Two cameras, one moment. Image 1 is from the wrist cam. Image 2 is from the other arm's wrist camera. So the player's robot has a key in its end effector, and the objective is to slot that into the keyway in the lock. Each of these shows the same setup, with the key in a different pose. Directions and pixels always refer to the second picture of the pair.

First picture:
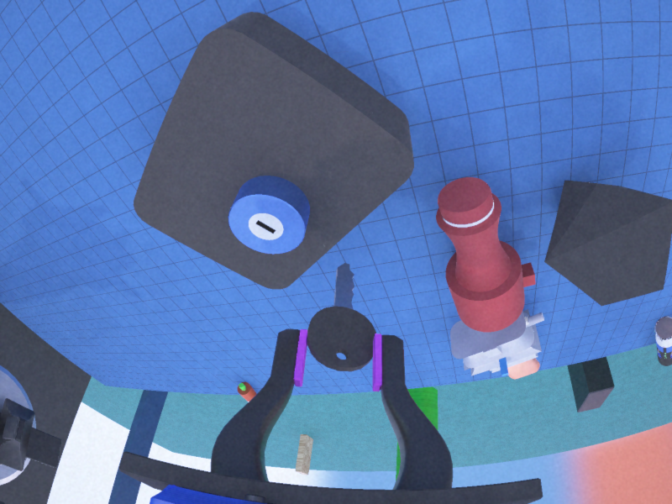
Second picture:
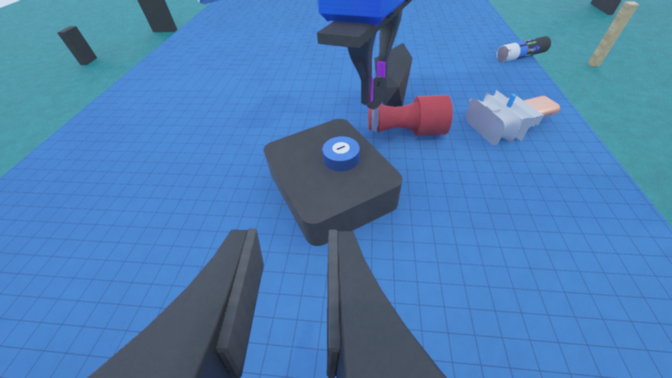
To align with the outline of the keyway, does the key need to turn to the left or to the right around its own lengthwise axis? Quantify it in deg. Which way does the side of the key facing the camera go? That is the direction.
22° left
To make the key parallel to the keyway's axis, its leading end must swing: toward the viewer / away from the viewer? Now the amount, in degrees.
3° away
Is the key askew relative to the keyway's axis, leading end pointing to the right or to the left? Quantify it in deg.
1° right
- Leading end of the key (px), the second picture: (375, 130)
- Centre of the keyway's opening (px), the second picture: (340, 147)
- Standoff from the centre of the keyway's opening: 0.2 mm

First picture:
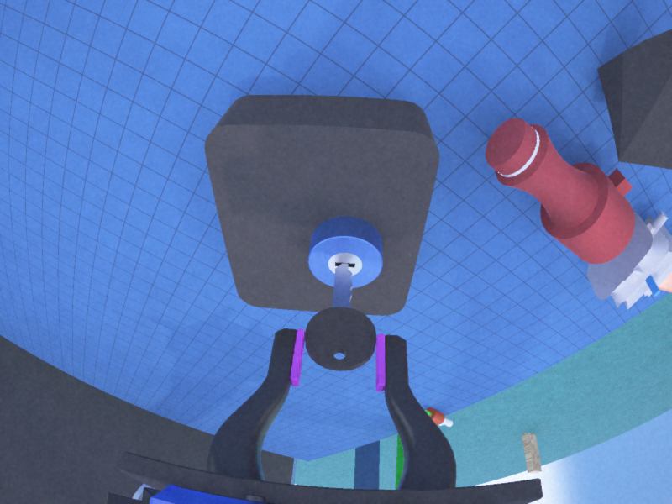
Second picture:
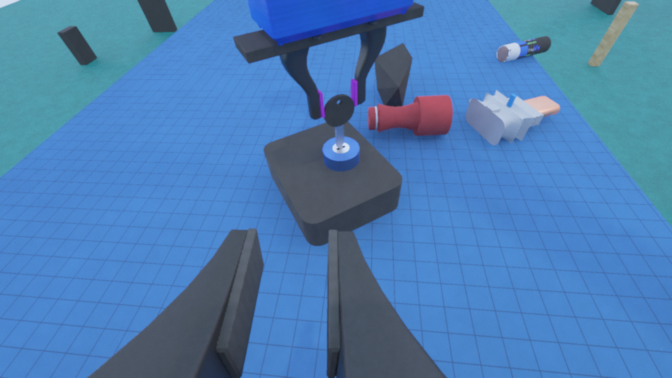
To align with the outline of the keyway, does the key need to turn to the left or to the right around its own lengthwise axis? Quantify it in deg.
0°
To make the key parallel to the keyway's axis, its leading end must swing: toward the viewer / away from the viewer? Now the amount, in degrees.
0°
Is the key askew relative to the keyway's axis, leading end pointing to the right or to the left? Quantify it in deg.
0°
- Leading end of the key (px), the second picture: (340, 147)
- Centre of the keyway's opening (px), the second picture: (340, 147)
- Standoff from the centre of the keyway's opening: 0.1 mm

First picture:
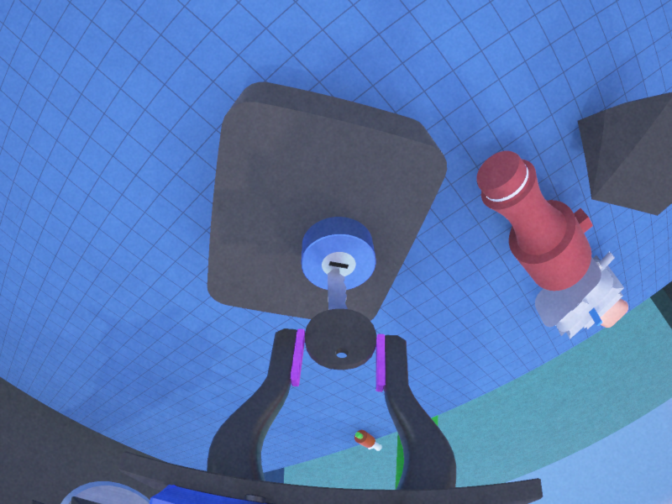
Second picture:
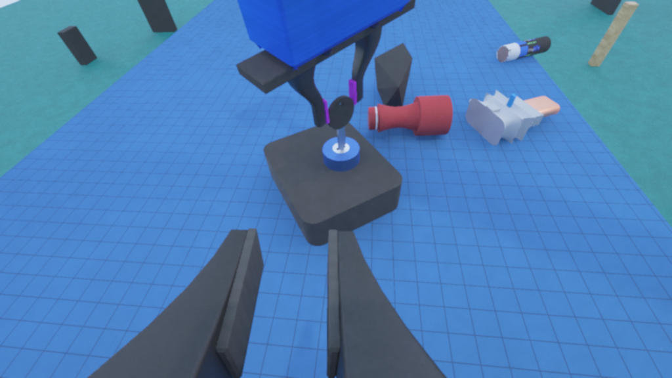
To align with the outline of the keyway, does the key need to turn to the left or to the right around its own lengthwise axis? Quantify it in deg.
14° left
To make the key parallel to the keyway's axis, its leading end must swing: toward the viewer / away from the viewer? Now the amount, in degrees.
0°
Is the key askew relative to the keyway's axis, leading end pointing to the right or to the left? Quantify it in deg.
0°
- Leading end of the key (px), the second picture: (342, 149)
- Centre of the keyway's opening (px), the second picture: (340, 147)
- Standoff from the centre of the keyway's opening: 0.1 mm

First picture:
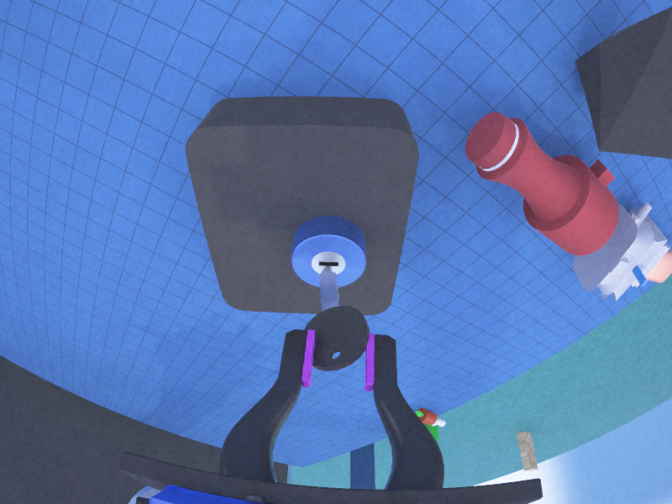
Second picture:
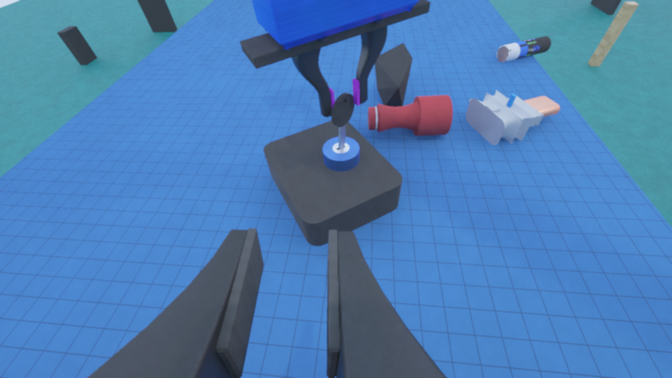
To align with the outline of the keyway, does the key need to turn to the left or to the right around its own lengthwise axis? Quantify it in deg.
24° left
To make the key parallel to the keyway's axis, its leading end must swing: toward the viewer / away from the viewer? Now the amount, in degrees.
4° away
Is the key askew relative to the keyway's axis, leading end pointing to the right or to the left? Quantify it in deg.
4° left
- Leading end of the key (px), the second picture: (342, 148)
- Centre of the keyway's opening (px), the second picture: (340, 147)
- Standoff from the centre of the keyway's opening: 0.3 mm

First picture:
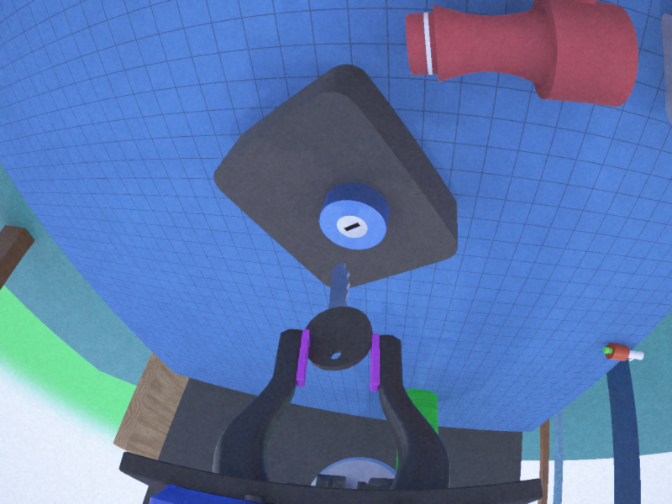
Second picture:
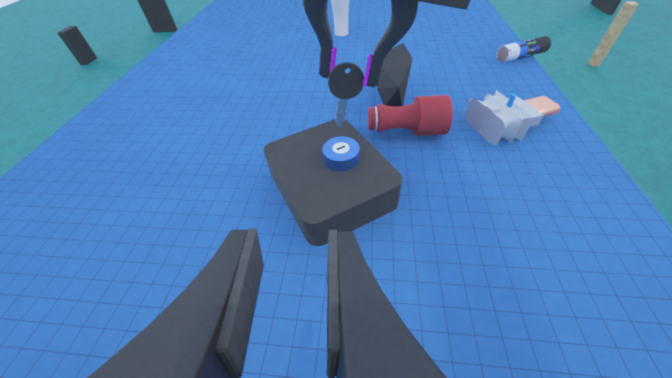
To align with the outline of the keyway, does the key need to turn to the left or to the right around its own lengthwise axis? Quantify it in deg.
22° right
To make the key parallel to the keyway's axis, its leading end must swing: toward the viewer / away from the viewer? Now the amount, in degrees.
4° away
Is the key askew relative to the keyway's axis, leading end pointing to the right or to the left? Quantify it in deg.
10° left
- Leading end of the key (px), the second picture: (339, 125)
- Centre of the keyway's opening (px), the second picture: (340, 147)
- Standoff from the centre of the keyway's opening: 21.2 mm

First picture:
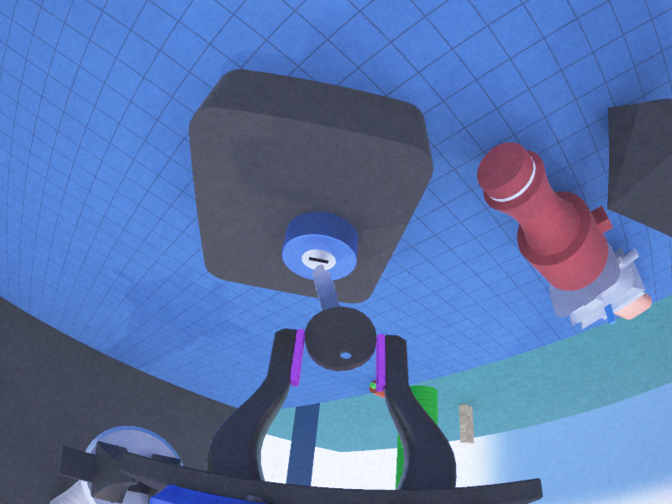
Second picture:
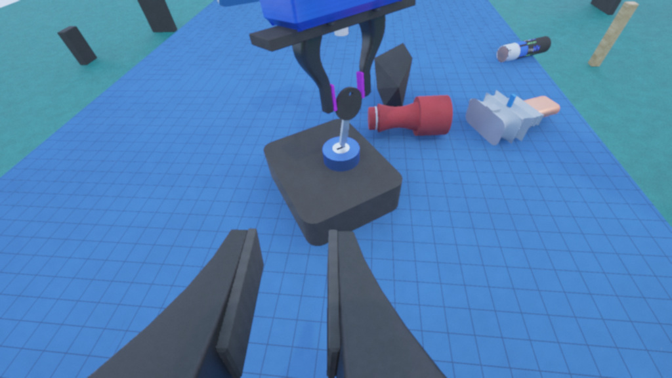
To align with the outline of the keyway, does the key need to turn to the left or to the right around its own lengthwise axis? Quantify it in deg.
10° left
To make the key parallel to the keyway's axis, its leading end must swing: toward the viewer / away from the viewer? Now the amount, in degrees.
17° away
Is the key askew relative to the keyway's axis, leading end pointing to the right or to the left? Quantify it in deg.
10° left
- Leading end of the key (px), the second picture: (343, 146)
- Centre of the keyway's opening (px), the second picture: (340, 147)
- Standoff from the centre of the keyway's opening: 1.7 mm
